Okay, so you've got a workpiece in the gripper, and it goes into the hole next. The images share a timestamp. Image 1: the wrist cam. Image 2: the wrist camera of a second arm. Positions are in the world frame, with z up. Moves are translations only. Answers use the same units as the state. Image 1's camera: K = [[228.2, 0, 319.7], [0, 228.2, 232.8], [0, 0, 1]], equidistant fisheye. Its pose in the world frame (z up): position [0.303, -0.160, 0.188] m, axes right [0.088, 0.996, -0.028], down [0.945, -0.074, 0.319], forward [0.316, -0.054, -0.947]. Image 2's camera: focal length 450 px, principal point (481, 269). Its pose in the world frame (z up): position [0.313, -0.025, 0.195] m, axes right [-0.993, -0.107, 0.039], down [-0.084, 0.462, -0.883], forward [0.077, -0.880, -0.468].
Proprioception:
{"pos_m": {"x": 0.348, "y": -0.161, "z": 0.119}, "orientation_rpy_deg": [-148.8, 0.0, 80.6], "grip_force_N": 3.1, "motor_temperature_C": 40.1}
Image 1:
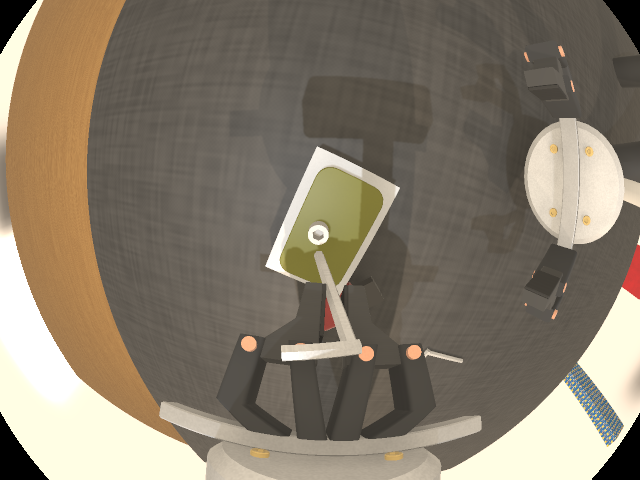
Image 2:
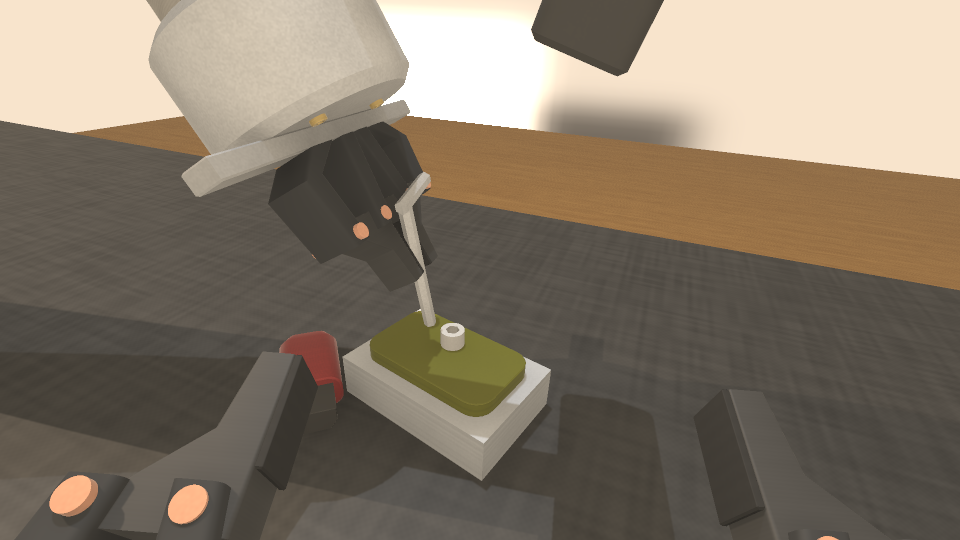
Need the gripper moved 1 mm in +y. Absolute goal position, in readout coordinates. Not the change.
{"x": 0.348, "y": -0.160, "z": 0.119}

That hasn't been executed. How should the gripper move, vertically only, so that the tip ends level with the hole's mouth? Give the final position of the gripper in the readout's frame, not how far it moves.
{"x": 0.348, "y": -0.161, "z": 0.117}
